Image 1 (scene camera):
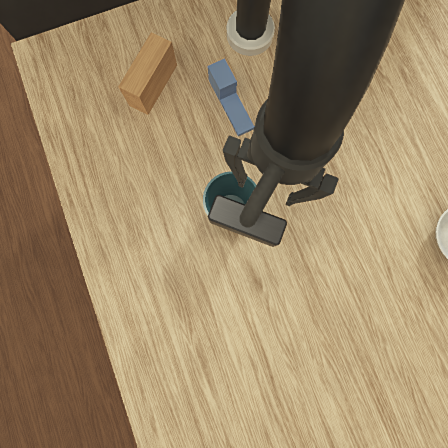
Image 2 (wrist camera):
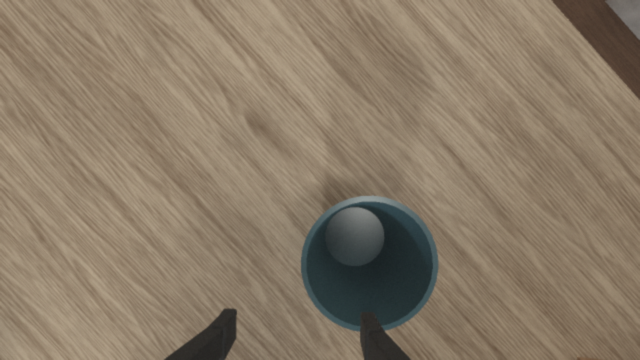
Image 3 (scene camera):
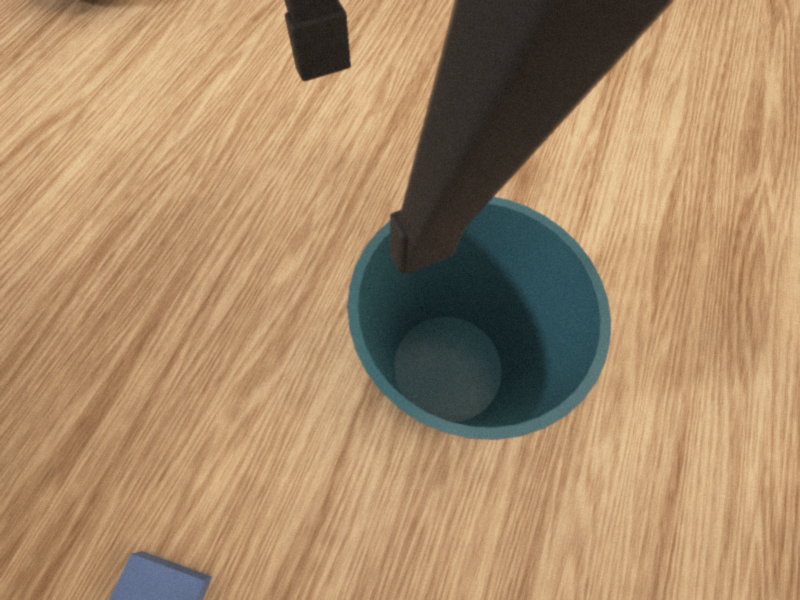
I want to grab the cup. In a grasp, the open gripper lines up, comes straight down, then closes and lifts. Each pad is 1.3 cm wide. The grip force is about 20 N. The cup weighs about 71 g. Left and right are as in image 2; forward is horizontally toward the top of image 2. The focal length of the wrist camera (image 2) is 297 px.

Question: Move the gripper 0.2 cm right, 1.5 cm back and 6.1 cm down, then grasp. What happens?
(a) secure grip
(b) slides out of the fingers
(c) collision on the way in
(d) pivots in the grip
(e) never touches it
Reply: c

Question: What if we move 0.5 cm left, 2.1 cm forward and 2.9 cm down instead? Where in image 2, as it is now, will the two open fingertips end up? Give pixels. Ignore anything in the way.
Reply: (242, 265) and (345, 267)

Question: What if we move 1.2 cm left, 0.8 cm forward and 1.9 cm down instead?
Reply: (225, 292) and (335, 295)

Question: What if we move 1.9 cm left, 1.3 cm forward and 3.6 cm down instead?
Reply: (222, 274) and (322, 276)

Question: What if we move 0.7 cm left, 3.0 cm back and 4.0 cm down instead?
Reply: (244, 338) and (341, 340)
